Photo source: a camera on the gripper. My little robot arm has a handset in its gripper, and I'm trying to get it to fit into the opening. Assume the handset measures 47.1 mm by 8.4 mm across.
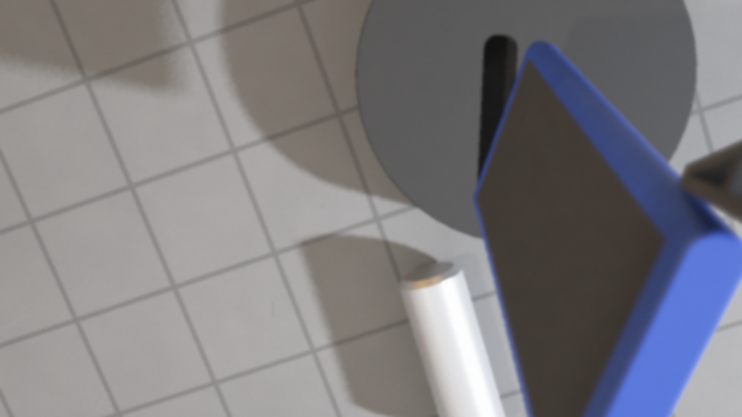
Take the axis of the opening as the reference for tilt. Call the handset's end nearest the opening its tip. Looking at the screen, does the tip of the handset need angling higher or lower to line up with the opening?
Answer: Lower

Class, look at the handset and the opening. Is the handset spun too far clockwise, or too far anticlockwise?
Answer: clockwise

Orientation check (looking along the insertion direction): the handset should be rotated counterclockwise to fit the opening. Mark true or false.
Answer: True

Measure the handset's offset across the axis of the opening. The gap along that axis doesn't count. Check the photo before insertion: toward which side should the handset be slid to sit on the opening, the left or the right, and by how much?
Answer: The left, 2.5 mm

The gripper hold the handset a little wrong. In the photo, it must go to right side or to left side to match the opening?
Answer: Left side

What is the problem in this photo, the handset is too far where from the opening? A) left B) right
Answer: B

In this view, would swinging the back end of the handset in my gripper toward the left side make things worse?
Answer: No
